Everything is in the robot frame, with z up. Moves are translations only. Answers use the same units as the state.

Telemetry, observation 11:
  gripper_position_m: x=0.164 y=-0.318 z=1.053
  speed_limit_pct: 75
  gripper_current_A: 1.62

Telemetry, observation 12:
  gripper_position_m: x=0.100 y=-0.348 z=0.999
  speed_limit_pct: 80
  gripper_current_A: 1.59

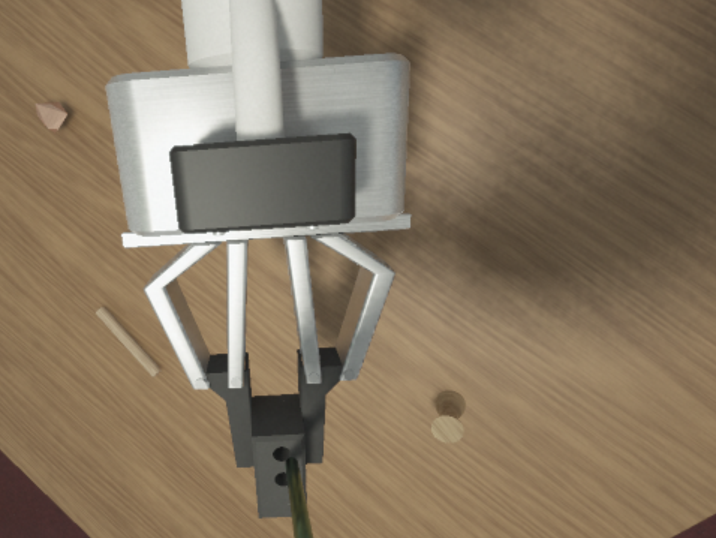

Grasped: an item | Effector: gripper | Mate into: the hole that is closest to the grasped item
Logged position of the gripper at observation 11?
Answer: x=0.164 y=-0.318 z=1.053

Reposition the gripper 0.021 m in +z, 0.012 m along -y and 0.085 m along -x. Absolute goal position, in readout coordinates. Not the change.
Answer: x=0.015 y=-0.360 z=1.020
